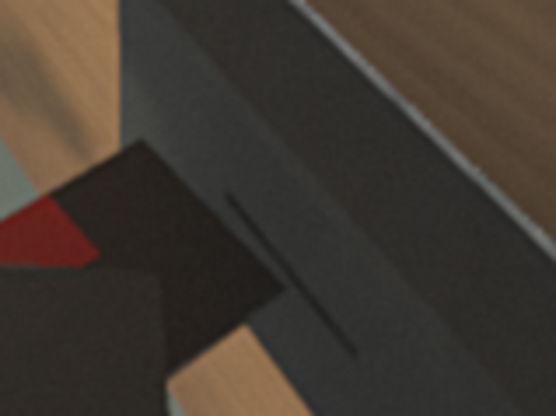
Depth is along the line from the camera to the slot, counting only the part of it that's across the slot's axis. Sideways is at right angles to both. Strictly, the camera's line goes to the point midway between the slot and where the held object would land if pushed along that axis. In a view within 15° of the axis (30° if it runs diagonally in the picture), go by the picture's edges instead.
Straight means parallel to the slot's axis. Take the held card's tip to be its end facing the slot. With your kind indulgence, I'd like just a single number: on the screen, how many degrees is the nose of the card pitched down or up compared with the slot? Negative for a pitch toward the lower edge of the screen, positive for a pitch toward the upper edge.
+6°

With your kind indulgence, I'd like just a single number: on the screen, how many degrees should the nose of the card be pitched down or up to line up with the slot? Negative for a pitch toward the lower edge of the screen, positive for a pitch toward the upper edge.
-6°

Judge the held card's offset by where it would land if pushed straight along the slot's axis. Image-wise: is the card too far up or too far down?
Too far up

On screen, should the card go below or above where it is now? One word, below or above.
below

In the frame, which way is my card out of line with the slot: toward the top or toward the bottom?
top

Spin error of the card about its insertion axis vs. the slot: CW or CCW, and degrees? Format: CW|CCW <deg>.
CW 6

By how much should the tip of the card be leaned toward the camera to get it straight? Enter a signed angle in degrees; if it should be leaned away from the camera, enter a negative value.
9°

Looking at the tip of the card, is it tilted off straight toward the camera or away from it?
Away
